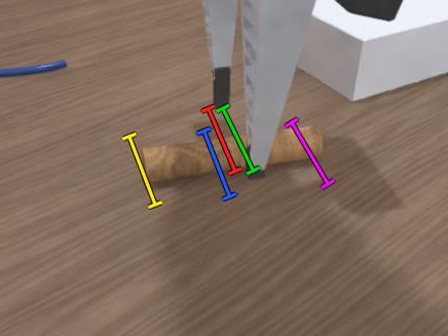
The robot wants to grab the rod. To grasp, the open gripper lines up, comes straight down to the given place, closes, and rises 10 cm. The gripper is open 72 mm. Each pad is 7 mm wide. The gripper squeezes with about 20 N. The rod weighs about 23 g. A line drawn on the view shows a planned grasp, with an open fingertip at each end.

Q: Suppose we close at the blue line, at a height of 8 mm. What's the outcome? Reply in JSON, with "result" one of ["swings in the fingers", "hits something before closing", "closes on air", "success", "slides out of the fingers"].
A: {"result": "success"}
